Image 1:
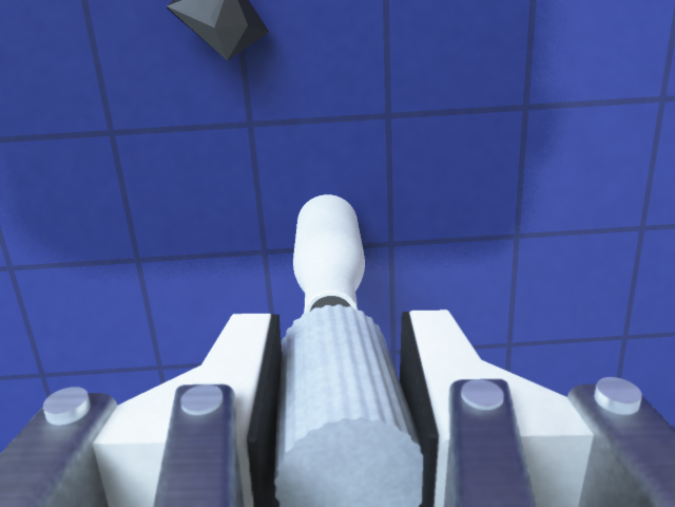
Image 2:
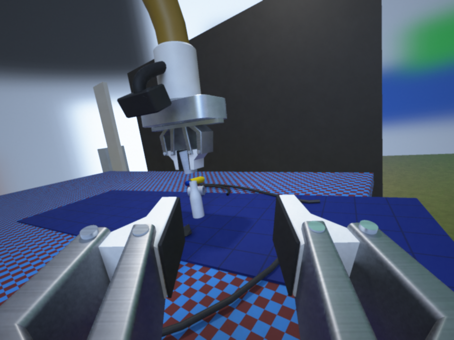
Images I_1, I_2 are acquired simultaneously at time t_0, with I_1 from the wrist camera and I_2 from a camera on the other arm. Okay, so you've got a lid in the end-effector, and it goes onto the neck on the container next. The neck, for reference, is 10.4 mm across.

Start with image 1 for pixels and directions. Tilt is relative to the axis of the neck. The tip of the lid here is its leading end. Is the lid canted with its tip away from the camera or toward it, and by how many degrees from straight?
Tip away from the camera, 4°

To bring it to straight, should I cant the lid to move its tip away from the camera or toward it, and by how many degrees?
Tip toward the camera, 4°

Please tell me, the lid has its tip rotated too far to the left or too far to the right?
Too far to the left.

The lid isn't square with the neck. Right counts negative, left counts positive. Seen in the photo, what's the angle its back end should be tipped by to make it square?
3°

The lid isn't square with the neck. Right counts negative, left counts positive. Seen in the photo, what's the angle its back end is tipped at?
-3°
